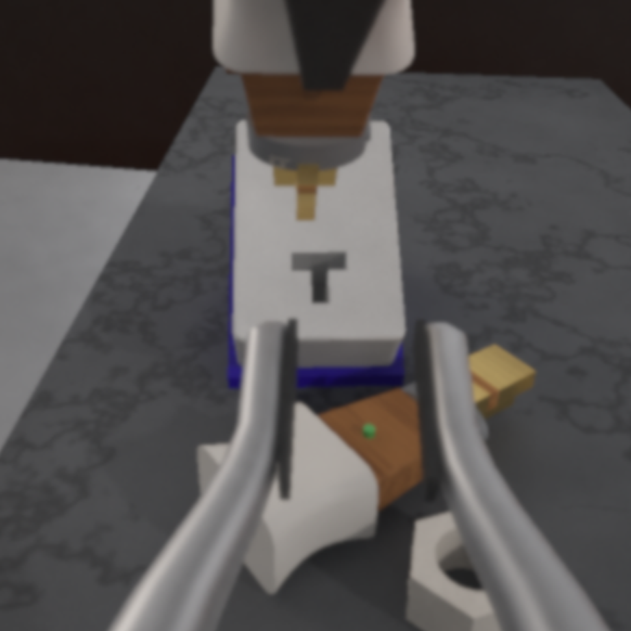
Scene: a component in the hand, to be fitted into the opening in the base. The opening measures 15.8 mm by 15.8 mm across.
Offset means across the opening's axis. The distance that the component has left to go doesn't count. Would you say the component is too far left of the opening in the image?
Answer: Yes
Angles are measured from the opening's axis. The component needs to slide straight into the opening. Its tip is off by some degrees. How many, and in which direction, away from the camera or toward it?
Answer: 2 degrees, away from the camera.
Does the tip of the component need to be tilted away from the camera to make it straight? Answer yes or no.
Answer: no
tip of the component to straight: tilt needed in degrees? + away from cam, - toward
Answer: -2°
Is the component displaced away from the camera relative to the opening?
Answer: Yes
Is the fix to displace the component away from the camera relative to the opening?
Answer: No
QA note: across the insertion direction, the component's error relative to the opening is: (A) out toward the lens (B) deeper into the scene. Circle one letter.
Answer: B
